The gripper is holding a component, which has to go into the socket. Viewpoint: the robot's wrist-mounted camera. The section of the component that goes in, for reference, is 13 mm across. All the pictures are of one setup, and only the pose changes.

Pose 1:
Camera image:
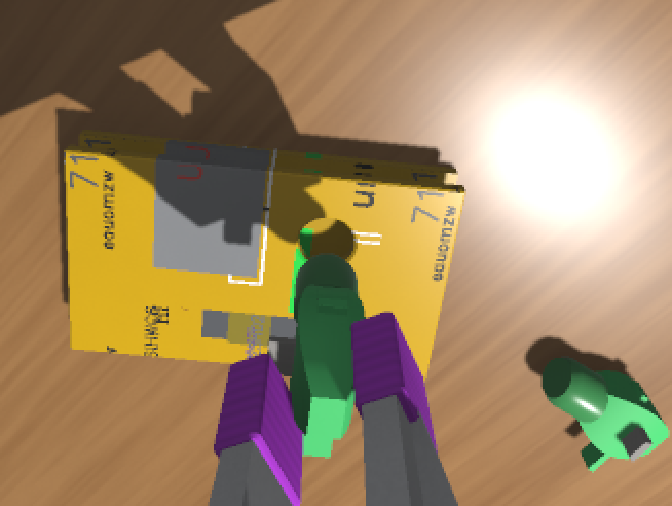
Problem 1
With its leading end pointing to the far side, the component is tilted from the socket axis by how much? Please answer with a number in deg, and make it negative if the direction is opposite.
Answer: 0
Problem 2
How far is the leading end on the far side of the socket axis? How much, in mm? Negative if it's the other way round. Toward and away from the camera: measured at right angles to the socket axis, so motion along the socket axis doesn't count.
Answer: 0
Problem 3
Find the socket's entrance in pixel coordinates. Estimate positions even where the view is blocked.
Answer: (326, 244)
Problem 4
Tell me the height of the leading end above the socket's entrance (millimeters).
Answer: 11

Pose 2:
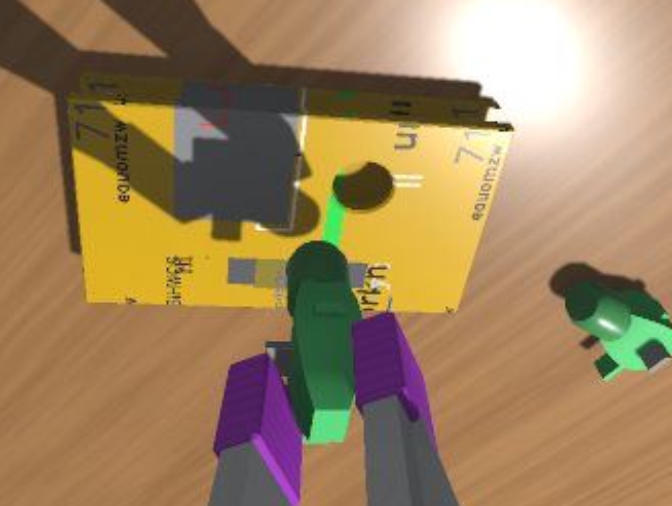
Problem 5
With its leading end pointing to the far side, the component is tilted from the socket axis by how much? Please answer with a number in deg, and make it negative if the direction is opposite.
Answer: 0
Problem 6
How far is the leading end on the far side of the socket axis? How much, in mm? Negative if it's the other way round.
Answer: +10
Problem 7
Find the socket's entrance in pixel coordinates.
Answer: (362, 188)
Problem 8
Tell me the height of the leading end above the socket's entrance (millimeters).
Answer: 8

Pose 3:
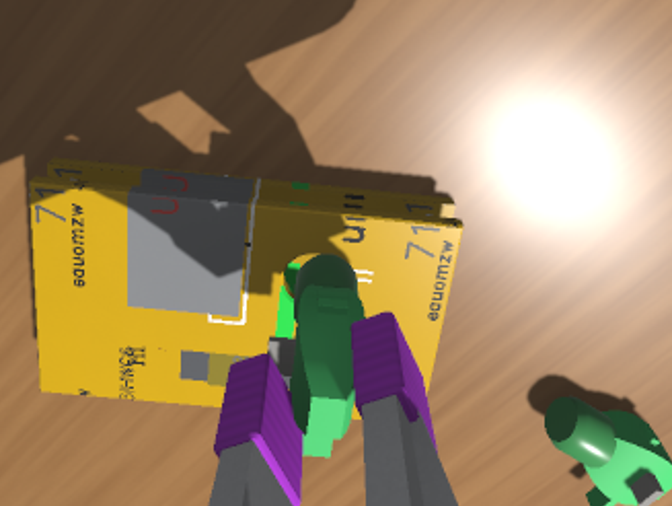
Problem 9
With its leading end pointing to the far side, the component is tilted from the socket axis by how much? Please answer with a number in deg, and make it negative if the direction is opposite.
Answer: 0
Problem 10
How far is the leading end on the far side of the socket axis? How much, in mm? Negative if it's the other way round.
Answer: -2
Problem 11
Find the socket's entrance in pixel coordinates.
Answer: (313, 281)
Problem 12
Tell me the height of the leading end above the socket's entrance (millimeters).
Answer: 0

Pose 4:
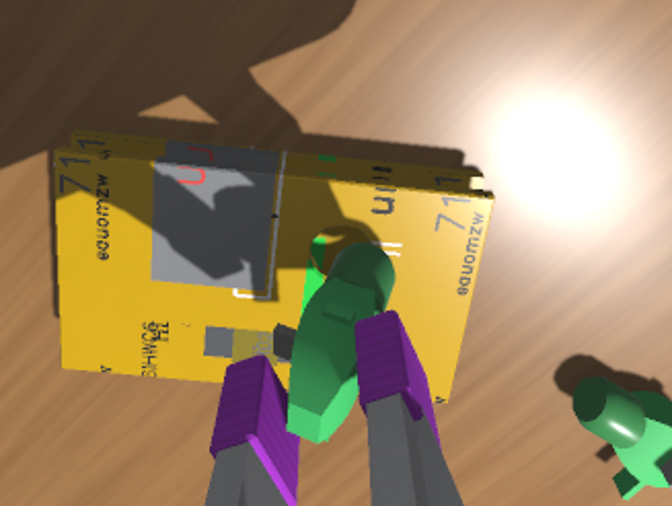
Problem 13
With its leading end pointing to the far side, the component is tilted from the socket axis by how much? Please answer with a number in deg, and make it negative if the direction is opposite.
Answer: -10
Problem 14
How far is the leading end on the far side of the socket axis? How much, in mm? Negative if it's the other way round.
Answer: +1
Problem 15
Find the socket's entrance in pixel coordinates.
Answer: (341, 254)
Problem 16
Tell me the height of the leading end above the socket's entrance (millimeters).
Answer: 2

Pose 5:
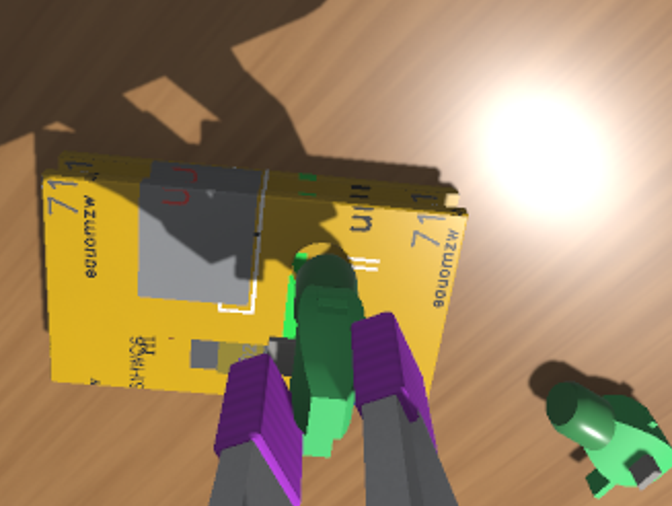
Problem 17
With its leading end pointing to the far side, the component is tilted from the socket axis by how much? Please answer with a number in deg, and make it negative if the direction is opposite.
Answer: 0
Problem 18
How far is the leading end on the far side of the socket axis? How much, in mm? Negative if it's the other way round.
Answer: -1
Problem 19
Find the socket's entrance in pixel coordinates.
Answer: (321, 270)
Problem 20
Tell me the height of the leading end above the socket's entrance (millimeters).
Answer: 3

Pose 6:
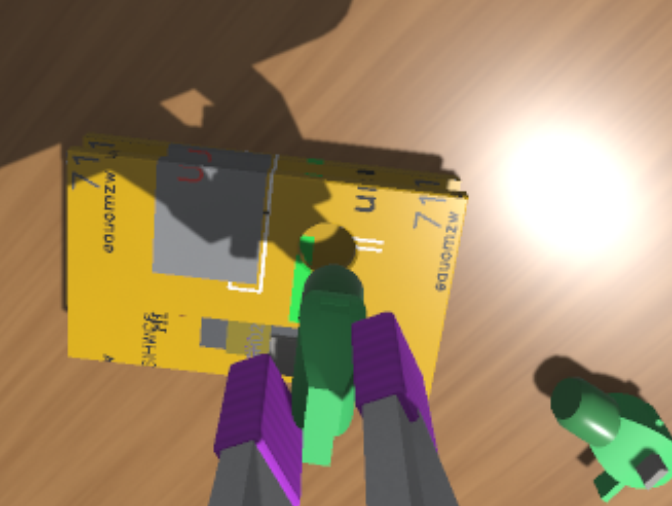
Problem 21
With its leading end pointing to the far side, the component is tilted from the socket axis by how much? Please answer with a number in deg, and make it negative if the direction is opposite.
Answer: +3
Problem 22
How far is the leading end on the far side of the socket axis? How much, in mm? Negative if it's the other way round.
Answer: +3
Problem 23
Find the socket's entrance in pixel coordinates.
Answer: (327, 250)
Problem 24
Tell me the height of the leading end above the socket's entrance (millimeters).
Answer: 9

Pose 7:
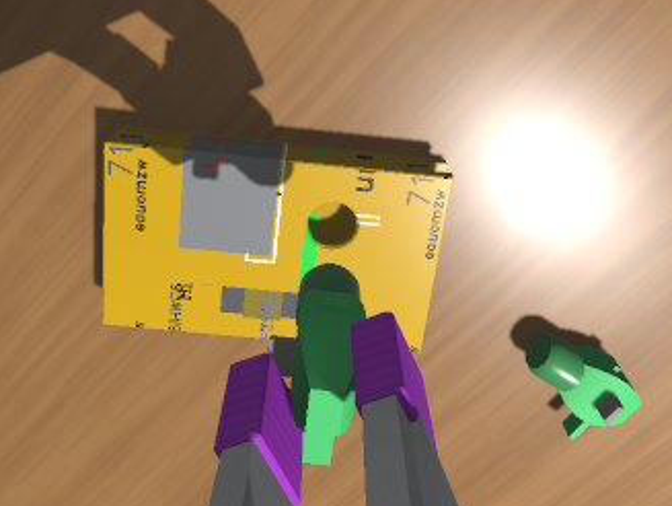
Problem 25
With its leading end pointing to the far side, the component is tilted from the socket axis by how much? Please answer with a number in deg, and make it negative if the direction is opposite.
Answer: +3
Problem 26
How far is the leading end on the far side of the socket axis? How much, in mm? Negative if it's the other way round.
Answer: -2
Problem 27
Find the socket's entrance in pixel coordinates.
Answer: (332, 225)
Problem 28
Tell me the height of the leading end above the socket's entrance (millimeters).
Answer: 29
